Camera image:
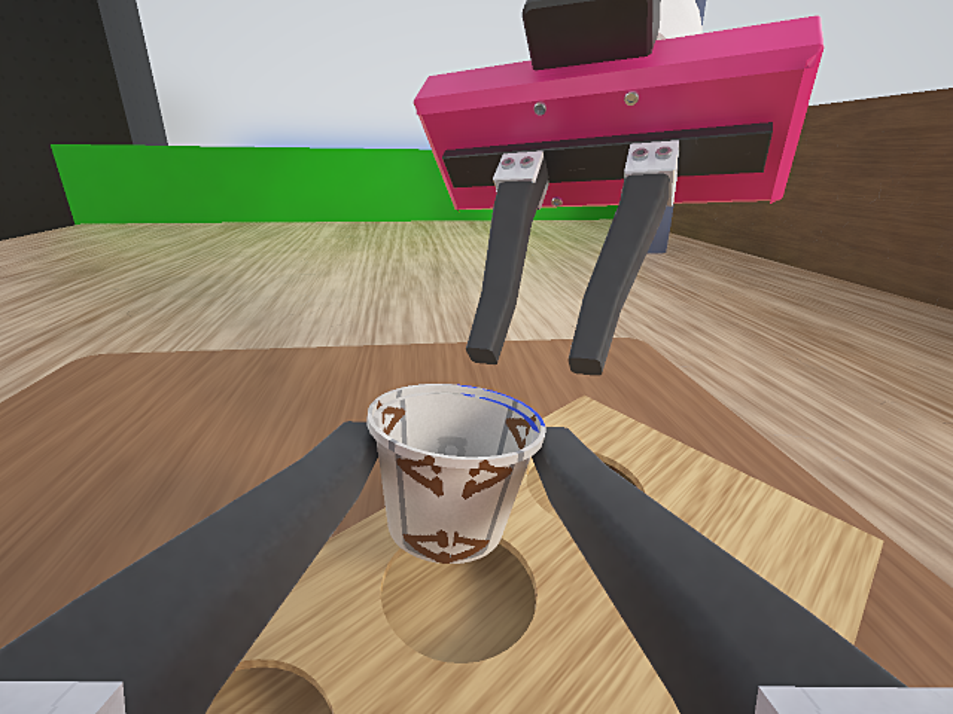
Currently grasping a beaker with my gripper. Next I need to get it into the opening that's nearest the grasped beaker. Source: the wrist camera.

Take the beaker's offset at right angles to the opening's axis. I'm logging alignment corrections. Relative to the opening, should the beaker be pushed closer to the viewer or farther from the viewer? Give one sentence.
It should be pushed closer to the viewer.

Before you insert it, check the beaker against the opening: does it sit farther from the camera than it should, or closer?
Farther

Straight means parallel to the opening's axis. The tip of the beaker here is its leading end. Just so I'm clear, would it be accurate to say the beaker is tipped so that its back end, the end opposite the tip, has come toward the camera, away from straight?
No

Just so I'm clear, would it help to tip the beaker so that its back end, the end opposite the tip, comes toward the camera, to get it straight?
Yes

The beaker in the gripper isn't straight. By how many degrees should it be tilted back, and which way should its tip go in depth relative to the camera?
9°, tip away from the camera

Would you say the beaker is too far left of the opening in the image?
Yes

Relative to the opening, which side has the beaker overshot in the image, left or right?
Left

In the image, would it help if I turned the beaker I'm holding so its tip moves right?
Yes
